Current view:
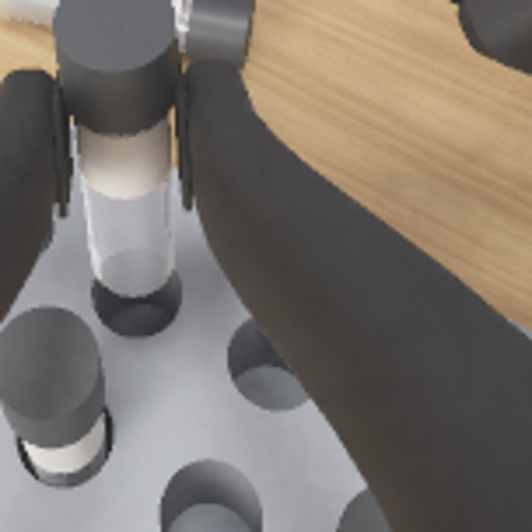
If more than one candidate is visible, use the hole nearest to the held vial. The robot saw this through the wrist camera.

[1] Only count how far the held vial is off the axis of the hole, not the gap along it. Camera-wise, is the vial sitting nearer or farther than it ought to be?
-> nearer
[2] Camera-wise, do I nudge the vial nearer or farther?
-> farther
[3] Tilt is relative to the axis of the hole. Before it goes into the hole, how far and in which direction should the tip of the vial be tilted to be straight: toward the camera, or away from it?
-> 5° away from the camera
